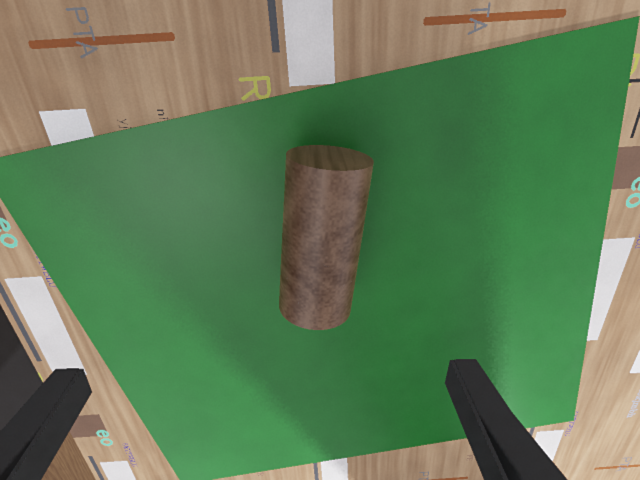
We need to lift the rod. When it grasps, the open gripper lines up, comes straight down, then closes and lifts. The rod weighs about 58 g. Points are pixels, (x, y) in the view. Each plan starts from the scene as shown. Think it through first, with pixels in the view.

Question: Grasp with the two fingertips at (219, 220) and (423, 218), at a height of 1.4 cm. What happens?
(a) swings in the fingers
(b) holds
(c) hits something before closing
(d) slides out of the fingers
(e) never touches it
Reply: Way in: clear.
The fingers overlap it by 2.5 cm from their tips.
Width at the pads: 3.9 cm
Once gripped, the pads press on it about 5° from head-on.
Weight: about 58 g
Center of mass: (321, 238), 0.8 cm horizontally from the middle of where it's gripped
The pads can hold that.
Answer: b

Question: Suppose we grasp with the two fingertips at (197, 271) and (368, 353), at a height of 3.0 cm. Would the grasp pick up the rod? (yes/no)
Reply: Way in: clear.
The fingers overlap it by 0.8 cm from their tips.
They meet a corner or a slope.
That's too steep for friction to hold.
Answer: no

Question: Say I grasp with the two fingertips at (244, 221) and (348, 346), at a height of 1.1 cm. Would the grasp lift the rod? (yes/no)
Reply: Way in: clear.
The fingers overlap it by 2.7 cm from their tips.
They meet a corner or a slope.
That's too steep for friction to hold.
Answer: no

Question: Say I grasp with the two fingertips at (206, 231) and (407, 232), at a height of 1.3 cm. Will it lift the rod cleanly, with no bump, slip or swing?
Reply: Way in: clear.
The fingers overlap it by 2.5 cm from their tips.
Width at the pads: 3.8 cm
Once gripped, the pads press on it head-on.
Weight: about 58 g
Center of mass: (321, 238), 0.1 cm horizontally from the middle of where it's gripped
The pads can hold that.
Answer: Yes.

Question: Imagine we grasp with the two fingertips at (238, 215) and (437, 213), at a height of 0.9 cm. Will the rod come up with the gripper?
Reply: Way in: clear.
The fingers overlap it by 2.9 cm from their tips.
Width at the pads: 3.9 cm
Once gripped, the pads press on it about 5° from head-on.
Weight: about 58 g
Center of mass: (321, 238), 0.8 cm horizontally from the middle of where it's gripped
The pads can hold that.
Answer: Yes

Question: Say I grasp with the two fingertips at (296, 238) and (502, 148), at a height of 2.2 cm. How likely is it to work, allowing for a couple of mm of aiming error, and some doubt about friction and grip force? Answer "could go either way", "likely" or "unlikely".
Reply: Way in: a finger hits the rod at (299, 260).
Answer: unlikely

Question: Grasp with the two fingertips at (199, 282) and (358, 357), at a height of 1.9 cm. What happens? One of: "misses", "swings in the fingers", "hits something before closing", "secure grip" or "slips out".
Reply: Way in: clear.
Between the pads: nothing. They close 0.5 cm to the side of it.
Answer: misses

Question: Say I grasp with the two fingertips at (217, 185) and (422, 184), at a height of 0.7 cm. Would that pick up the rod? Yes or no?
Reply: Way in: clear.
The fingers overlap it by 3.2 cm from their tips.
Width at the pads: 3.9 cm
Once gripped, the pads press on it head-on.
Weight: about 58 g
Center of mass: (321, 238), 2.3 cm horizontally from the middle of where it's gripped
The pads can hold that.
Answer: Yes
